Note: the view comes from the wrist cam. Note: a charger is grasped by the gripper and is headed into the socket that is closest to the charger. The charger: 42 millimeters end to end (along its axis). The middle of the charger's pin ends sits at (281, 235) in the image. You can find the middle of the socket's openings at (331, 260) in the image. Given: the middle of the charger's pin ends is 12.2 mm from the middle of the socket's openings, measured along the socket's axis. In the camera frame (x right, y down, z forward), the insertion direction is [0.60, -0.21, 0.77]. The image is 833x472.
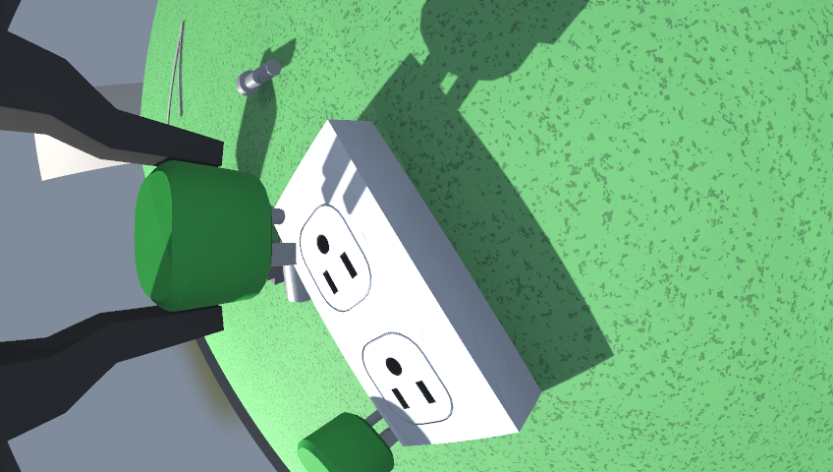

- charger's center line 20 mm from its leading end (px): (226, 235)
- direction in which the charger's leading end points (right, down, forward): [0.41, 0.00, 0.91]
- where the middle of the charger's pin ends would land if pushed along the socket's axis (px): (312, 227)
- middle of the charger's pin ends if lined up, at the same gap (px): (299, 270)

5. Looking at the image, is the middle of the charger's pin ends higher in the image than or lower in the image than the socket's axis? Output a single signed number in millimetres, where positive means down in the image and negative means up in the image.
-11.5

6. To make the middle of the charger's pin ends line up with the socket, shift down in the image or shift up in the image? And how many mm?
11.5 mm down

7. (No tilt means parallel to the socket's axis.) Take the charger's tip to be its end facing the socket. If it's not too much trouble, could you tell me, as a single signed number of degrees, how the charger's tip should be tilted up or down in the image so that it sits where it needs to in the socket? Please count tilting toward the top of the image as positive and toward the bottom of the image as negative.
+9°

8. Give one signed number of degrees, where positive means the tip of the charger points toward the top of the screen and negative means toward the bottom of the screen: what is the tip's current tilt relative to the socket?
-9

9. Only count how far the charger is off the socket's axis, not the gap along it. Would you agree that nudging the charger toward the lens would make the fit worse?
No

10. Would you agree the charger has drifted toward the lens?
No

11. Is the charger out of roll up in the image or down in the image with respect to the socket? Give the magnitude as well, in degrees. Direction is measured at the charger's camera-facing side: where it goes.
32 degrees down

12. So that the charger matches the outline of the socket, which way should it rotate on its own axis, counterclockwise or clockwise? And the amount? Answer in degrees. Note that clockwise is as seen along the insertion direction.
32 degrees counterclockwise

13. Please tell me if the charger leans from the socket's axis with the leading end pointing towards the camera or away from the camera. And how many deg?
15 degrees away

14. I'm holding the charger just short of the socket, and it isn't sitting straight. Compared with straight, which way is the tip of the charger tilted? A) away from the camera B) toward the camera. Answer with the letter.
A
